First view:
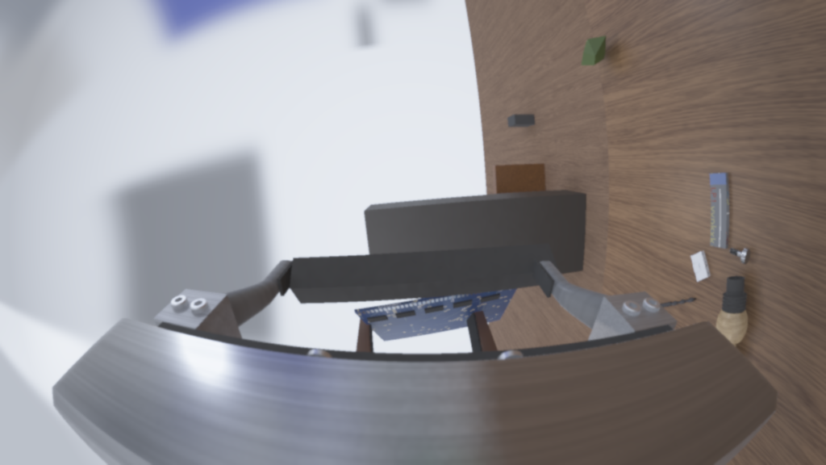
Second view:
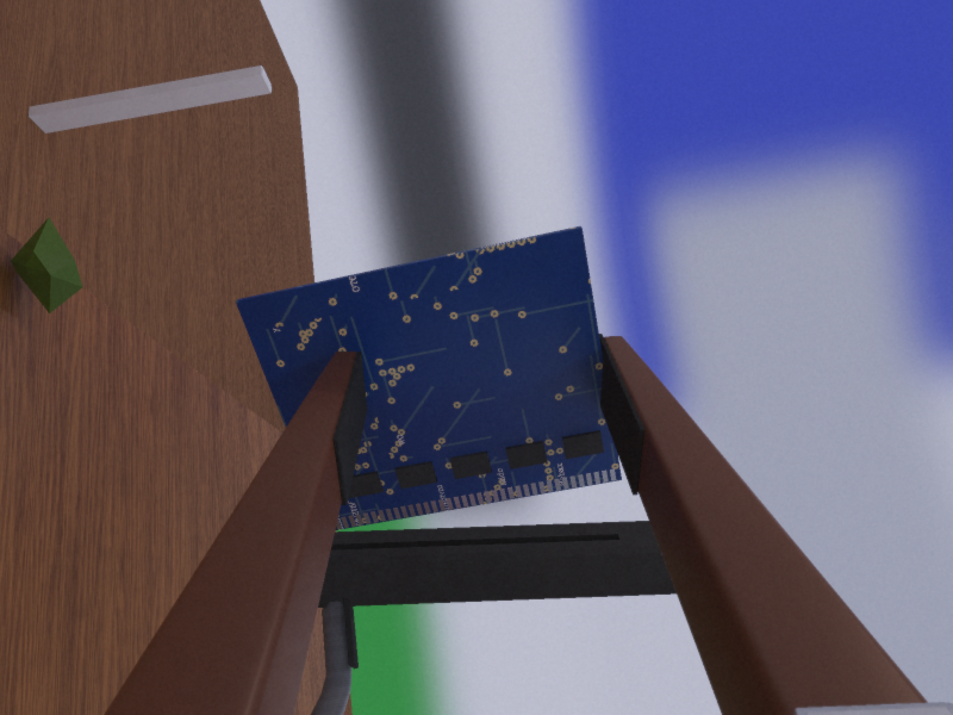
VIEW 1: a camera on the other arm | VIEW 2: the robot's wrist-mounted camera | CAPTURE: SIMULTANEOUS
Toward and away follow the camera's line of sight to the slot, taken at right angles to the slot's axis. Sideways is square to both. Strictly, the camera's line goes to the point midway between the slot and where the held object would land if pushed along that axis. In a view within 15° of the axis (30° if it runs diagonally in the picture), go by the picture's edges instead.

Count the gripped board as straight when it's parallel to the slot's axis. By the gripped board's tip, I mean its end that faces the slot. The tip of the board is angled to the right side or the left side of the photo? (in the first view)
It is angled to the left side.
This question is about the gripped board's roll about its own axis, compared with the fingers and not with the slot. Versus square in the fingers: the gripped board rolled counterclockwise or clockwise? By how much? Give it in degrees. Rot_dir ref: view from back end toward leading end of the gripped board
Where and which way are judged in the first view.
2.0° clockwise
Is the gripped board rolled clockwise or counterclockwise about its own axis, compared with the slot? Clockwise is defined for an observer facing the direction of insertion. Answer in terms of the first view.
clockwise
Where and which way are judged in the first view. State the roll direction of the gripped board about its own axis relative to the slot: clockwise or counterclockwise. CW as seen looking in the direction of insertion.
clockwise
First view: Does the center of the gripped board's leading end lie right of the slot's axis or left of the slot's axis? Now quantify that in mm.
0.1 mm left
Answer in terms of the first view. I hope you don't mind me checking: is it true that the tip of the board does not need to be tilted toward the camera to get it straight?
Yes
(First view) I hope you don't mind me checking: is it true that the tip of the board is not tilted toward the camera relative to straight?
No
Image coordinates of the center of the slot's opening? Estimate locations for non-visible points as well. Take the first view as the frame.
[442, 285]
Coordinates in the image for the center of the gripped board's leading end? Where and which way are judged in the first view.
[438, 296]
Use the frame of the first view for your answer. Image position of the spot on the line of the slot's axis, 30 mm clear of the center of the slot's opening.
[433, 310]
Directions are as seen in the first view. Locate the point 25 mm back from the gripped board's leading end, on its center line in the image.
[440, 312]
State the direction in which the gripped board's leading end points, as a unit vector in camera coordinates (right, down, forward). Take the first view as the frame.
[-0.12, -0.53, -0.84]
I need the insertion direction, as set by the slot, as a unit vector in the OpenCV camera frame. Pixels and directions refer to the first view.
[0.08, -0.57, -0.82]
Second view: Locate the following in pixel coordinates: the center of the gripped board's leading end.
[471, 505]
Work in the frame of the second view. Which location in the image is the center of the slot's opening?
[472, 542]
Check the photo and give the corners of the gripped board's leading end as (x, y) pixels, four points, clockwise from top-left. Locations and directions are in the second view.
[334, 527], [614, 478], [615, 481], [333, 531]
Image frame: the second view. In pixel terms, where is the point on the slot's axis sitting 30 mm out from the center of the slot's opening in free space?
[469, 447]
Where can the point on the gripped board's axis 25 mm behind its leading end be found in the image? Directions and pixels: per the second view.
[448, 423]
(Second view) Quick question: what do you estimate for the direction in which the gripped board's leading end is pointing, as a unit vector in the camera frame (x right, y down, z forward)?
[0.22, 0.88, 0.42]
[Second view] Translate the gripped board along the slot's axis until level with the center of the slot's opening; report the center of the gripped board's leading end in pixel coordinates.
[472, 542]
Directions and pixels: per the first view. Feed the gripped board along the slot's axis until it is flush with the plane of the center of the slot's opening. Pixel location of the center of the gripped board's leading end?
[442, 285]
